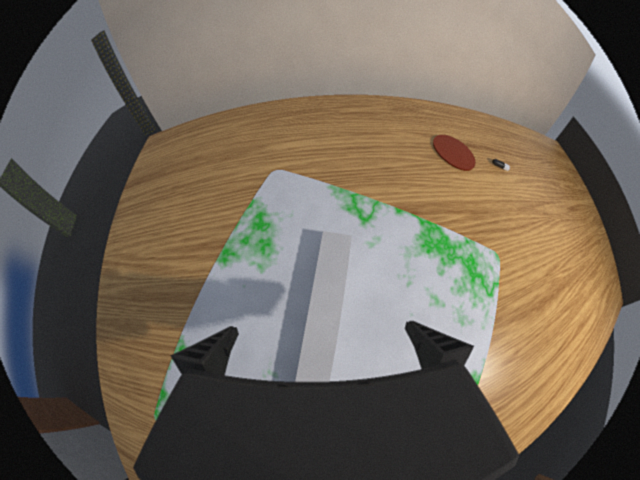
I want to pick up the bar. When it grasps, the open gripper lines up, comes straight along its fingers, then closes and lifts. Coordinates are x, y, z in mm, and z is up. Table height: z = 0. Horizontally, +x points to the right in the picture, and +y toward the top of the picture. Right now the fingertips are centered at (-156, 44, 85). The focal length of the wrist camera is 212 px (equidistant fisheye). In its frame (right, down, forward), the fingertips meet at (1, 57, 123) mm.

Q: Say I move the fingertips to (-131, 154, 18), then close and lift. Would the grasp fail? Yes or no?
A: Yes

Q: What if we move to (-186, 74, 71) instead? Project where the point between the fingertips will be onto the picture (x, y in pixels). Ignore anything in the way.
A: (280, 288)

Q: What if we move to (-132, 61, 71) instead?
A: (355, 306)

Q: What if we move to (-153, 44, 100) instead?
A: (326, 332)

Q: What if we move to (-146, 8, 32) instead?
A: (333, 370)

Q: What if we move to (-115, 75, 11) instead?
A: (362, 298)

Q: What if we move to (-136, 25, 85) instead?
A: (353, 360)

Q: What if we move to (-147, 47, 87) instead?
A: (335, 326)

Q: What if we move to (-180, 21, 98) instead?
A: (278, 369)
